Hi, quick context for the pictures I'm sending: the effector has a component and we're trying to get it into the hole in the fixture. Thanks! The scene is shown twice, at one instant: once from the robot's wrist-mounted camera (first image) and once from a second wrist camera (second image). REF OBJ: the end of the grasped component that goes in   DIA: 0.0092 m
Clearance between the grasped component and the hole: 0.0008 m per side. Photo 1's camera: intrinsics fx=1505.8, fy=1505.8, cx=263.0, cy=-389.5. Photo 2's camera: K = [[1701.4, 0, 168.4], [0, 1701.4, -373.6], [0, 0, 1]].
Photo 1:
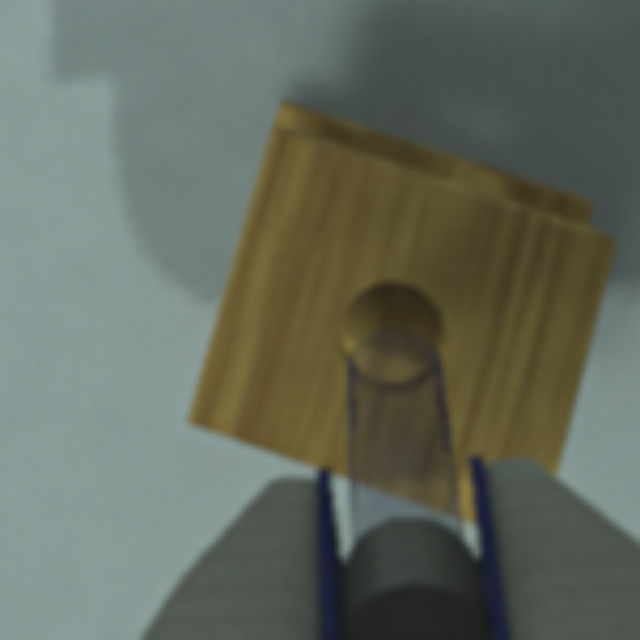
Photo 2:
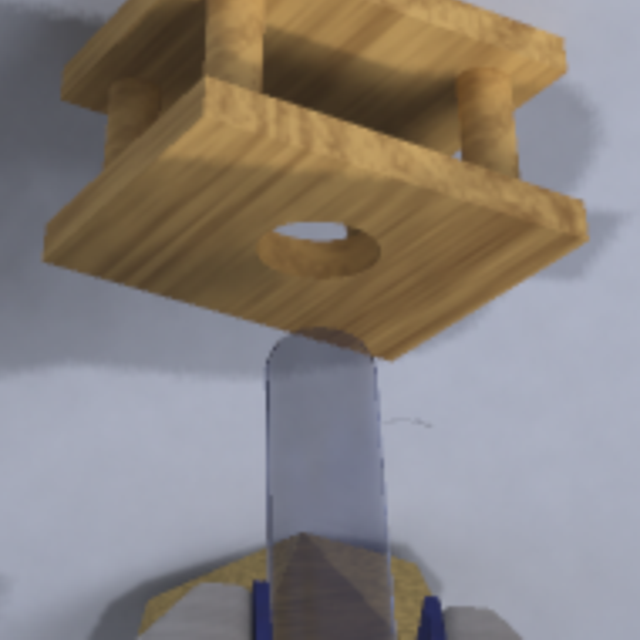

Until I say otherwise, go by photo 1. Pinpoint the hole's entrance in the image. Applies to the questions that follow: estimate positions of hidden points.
(393, 337)

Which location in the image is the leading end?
(394, 368)

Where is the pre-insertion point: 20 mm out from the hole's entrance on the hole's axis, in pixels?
(397, 408)

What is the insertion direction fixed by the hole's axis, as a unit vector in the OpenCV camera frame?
[0.07, 0.15, 0.99]

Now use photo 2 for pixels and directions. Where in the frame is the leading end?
(320, 358)

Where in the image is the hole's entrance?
(318, 251)

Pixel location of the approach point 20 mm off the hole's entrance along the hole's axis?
(320, 493)

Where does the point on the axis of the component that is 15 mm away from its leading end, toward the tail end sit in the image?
(327, 534)

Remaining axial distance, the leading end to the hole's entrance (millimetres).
9.4 mm

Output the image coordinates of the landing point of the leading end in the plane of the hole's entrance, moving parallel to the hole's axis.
(319, 250)

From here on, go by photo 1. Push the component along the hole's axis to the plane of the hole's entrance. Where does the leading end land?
(392, 337)

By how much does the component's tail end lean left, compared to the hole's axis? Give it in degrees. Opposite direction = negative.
-1

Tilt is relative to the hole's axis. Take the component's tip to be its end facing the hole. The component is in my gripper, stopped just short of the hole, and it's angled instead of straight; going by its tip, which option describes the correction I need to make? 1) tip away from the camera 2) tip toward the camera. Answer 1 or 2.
1

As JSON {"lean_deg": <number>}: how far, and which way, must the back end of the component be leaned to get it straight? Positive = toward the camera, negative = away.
{"lean_deg": 13}
